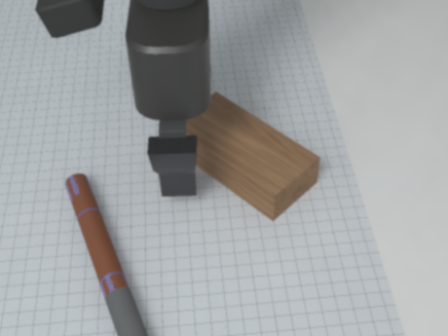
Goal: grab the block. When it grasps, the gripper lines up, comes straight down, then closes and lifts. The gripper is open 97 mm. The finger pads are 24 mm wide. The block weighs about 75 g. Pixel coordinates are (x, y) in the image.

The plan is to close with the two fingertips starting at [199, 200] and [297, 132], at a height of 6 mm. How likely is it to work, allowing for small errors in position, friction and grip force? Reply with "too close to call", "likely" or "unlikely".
likely
